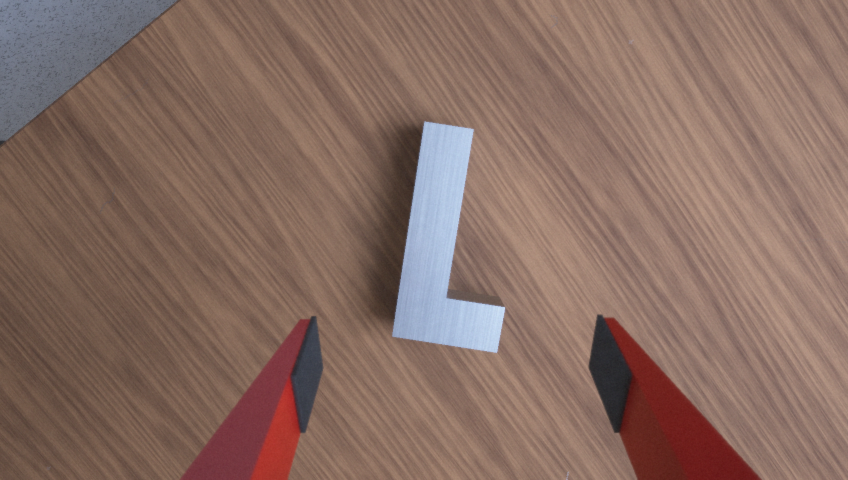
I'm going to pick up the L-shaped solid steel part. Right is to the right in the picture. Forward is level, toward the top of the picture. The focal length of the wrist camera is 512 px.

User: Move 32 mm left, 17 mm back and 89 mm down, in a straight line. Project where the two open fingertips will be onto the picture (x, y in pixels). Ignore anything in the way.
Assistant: (294, 313) and (457, 312)

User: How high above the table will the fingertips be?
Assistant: 11 mm

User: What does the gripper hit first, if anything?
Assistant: The L-shaped solid steel part
